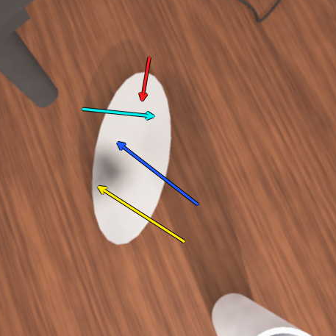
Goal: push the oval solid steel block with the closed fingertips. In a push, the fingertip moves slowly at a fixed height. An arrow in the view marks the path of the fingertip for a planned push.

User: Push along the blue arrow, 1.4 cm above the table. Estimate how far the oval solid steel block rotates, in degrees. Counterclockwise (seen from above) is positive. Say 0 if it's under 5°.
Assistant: 0
